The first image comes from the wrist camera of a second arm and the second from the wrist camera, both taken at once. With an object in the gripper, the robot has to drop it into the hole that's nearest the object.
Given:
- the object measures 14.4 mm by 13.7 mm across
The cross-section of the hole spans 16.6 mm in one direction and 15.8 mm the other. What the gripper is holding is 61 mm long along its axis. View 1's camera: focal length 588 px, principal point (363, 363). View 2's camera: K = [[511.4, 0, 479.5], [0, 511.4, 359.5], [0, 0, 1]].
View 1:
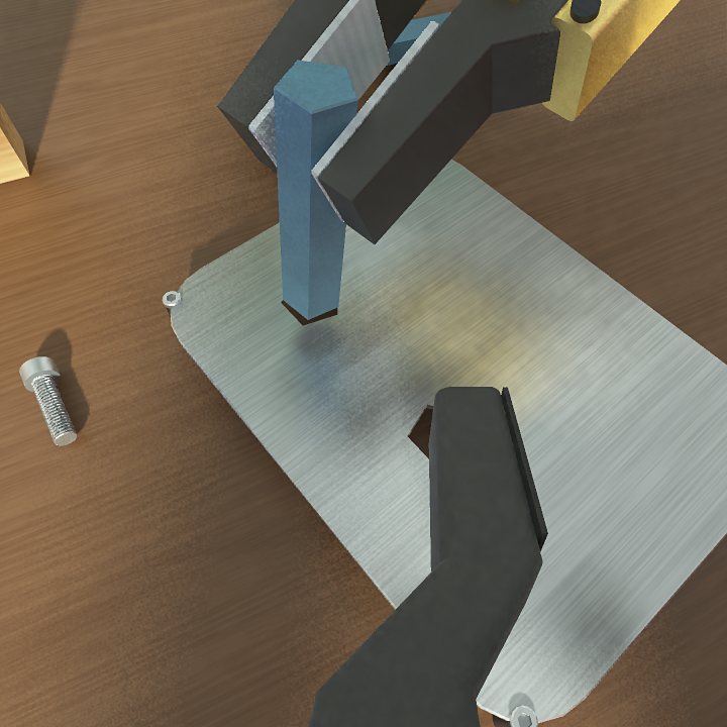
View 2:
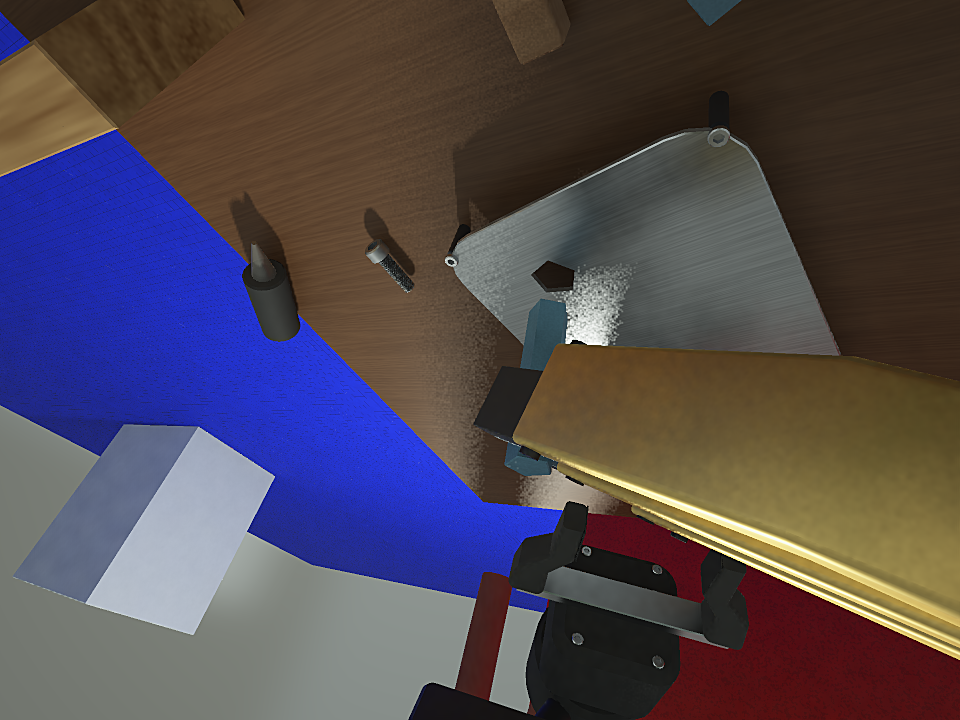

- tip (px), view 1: (311, 296)
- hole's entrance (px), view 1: (311, 300)
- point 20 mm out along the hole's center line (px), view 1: (306, 253)
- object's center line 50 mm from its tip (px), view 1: (316, 138)
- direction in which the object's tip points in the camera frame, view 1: [-0.09, 0.50, 0.86]
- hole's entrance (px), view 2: (554, 278)
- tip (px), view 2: (549, 310)
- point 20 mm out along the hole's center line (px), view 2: (543, 319)
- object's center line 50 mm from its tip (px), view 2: (533, 434)
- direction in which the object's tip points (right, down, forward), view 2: [0.18, -0.82, 0.55]
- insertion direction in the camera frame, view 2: [0.26, -0.80, 0.54]
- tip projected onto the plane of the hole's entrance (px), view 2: (554, 290)
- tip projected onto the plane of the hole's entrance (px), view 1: (314, 319)

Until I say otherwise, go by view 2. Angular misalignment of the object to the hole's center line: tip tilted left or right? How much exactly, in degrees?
left, 5 degrees

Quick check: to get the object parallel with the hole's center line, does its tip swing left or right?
right

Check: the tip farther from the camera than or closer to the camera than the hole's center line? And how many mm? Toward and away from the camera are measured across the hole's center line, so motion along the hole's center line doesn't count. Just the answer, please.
farther, 6.3 mm

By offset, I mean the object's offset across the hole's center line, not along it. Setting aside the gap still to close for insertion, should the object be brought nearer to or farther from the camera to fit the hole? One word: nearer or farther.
nearer

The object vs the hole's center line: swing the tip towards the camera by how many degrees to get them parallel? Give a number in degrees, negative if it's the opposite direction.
0

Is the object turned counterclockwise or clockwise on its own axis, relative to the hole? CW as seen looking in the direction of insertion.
counterclockwise

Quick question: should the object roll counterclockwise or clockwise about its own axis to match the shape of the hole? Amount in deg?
clockwise, 9 degrees

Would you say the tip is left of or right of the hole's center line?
right

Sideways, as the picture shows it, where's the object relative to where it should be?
Too far right
